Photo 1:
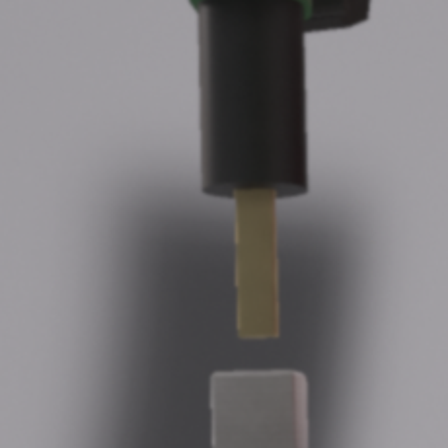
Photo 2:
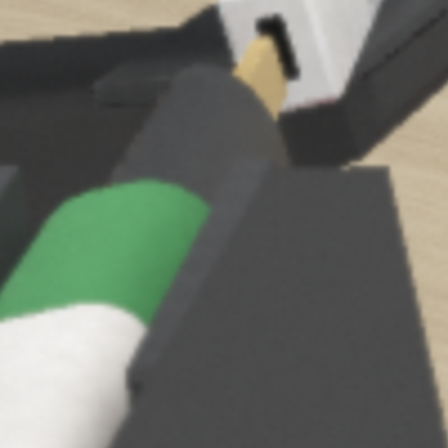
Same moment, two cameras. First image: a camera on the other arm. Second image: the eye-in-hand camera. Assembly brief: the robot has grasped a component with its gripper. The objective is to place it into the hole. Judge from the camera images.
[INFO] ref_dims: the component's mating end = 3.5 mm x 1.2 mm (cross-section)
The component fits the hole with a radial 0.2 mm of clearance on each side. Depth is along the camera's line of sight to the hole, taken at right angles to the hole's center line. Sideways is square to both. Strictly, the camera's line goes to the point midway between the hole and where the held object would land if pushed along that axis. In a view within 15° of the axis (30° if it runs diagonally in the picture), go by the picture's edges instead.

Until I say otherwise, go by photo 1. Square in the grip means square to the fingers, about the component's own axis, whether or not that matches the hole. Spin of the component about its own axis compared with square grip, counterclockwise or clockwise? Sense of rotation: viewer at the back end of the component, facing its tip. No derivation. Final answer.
counterclockwise
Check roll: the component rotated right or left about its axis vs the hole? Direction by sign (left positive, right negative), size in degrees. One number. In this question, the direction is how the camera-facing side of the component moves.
0
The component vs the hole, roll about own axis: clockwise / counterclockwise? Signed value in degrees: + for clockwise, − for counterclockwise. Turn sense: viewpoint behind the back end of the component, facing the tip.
0
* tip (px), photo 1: (258, 336)
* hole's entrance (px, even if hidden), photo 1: (259, 372)
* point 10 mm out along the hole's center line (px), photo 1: (256, 264)
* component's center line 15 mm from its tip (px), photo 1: (254, 174)
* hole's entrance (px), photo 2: (277, 48)
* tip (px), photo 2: (269, 67)
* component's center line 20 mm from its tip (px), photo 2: (197, 207)
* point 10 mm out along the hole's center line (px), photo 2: (244, 110)
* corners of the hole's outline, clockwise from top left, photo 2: (252, 18), (282, 12), (302, 78), (273, 85)
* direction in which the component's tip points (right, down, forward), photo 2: [0.01, -0.36, 0.93]
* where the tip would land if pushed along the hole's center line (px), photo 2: (279, 47)
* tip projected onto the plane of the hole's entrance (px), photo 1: (259, 372)
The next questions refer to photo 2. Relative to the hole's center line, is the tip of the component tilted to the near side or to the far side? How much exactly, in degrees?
0 degrees
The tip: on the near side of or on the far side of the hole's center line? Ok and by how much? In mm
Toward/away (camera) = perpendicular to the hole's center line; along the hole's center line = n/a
0 mm
